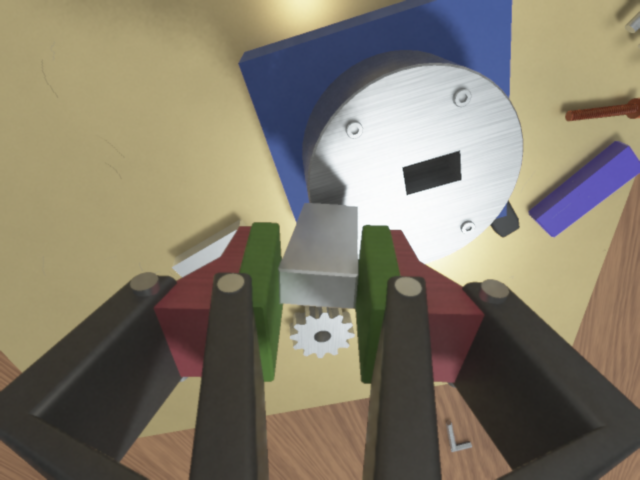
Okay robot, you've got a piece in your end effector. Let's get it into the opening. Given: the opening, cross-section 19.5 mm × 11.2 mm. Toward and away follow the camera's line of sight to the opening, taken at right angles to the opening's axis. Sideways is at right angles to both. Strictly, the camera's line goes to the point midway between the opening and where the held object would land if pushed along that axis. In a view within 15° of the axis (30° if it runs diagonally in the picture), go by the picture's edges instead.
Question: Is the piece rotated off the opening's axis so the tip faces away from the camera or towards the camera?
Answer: Away

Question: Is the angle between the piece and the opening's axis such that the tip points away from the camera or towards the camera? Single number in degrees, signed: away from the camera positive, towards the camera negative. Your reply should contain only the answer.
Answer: 13

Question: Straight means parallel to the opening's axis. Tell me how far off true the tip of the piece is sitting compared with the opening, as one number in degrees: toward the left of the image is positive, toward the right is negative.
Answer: -5°

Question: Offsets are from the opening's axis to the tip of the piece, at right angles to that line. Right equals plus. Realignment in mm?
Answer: 36 mm

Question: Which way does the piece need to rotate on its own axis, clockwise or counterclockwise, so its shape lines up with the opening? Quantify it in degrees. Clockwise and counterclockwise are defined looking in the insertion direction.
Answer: 17 degrees counterclockwise

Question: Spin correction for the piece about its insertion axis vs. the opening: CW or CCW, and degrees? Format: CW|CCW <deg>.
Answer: CCW 17

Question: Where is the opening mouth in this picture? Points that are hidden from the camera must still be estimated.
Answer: (432, 173)

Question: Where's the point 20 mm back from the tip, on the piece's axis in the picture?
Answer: (325, 243)

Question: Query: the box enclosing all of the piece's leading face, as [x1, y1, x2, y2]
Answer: [305, 203, 356, 229]

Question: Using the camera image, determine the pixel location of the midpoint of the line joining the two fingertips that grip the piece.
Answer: (319, 263)

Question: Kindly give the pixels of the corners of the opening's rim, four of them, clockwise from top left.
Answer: (401, 166), (460, 149), (462, 180), (405, 196)

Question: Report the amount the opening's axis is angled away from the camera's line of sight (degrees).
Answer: 32

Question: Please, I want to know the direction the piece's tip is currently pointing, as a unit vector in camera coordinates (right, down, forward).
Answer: [0.09, -0.42, 0.90]

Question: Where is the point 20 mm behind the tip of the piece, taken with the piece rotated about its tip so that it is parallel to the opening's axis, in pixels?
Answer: (339, 252)

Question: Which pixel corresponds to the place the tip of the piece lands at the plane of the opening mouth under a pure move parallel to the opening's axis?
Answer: (328, 209)

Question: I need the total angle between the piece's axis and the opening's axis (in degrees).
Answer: 14
